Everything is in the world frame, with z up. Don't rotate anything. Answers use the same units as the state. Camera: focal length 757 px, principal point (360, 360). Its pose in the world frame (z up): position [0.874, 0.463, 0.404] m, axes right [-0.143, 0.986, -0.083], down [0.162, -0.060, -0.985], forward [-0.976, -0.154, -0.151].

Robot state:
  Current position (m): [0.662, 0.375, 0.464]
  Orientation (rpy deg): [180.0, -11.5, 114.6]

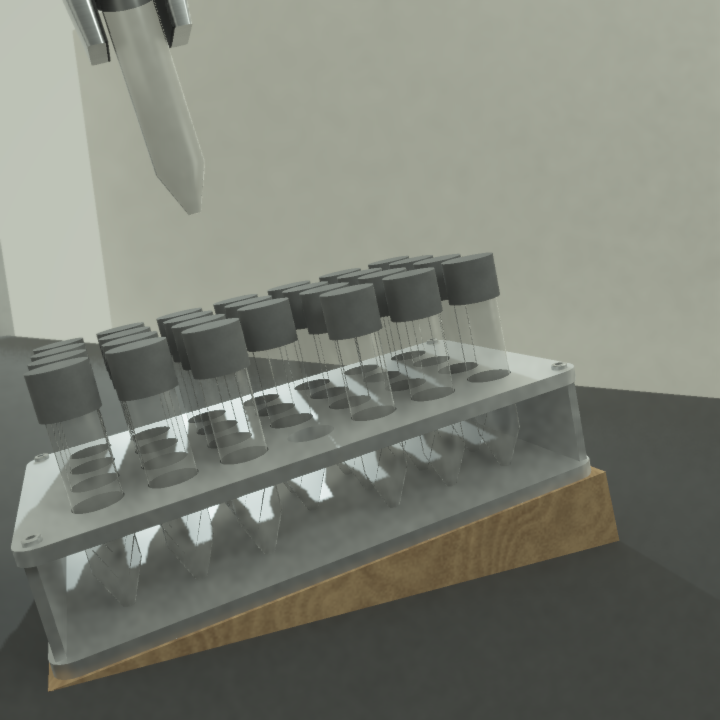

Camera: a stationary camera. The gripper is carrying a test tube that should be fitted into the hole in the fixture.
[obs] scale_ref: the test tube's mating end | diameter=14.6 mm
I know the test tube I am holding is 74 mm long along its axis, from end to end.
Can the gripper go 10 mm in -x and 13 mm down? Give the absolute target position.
[0.652, 0.375, 0.451]
